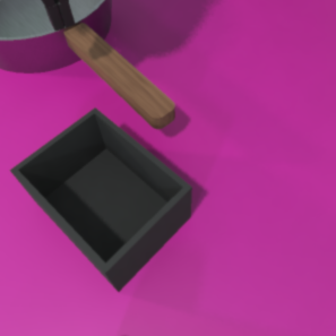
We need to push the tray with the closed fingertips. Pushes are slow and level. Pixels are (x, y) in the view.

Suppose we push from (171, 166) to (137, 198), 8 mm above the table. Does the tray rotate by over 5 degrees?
Yes.
